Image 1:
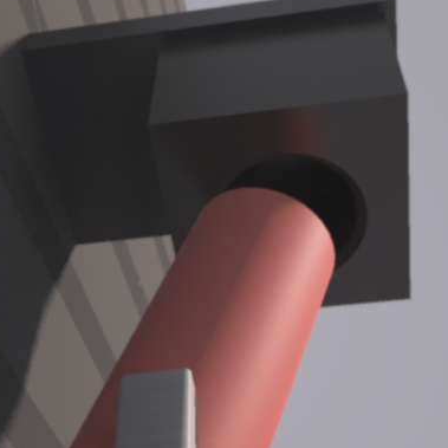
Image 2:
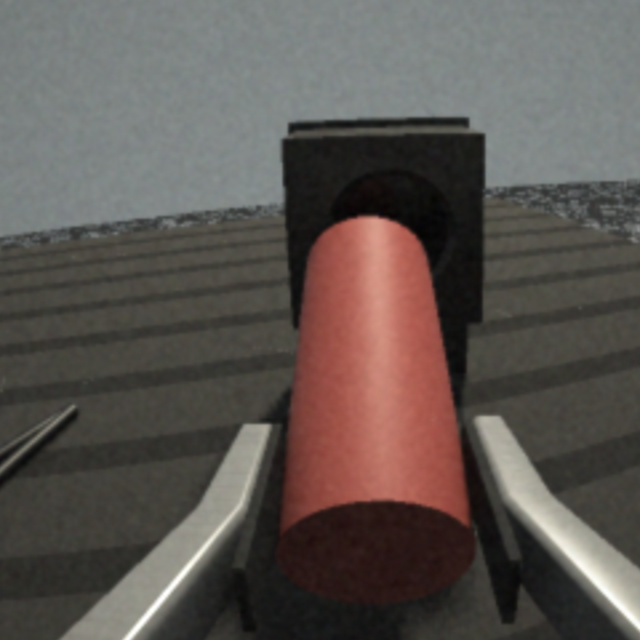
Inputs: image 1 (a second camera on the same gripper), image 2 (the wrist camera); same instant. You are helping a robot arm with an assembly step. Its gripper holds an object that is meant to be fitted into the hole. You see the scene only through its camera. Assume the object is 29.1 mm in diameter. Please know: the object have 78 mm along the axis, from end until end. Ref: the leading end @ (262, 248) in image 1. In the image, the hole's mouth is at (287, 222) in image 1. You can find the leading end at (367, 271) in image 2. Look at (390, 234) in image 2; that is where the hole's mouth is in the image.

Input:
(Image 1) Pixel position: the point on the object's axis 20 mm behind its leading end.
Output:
(234, 312)

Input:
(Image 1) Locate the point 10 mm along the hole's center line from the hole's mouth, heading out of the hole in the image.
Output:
(288, 249)

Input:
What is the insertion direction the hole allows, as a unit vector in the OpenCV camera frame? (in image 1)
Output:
[0.05, -0.63, 0.78]

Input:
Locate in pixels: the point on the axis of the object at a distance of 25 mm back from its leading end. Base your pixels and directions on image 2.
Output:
(369, 336)

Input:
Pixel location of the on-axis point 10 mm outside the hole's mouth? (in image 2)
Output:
(392, 242)

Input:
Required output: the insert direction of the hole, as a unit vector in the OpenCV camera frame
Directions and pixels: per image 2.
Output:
[-0.02, -0.30, 0.95]

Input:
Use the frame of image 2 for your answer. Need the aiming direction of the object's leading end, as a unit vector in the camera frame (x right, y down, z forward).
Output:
[-0.02, -0.56, 0.83]

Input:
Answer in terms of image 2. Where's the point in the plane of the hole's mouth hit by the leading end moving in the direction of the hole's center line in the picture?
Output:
(366, 253)

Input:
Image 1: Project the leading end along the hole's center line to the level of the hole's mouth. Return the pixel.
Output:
(261, 200)

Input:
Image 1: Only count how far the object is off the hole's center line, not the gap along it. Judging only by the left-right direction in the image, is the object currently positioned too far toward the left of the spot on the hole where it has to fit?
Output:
Yes

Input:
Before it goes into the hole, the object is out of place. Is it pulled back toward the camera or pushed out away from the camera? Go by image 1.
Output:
Pulled back

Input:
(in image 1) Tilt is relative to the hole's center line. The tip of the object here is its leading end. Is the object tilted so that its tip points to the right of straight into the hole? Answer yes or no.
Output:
yes

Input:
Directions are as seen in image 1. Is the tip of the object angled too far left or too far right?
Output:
Too far right

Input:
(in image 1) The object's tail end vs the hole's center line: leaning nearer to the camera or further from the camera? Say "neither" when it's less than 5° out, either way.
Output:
neither

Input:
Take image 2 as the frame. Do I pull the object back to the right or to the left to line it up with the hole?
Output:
right

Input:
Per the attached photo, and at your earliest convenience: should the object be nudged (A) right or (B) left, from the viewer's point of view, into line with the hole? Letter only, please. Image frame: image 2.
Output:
A
